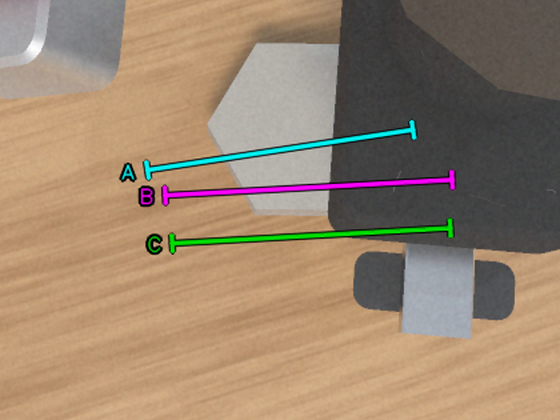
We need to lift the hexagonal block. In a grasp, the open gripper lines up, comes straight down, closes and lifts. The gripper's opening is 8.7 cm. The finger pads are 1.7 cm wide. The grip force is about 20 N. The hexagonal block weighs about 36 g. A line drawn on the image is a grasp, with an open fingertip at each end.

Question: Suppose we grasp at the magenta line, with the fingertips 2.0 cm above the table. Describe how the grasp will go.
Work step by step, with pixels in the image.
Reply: Open fingertips: [165, 195] and [452, 179]
Way in: clear.
Between the pads: nothing. They close 0.4 cm short of it.
Answer: The fingers miss it, and close on air.
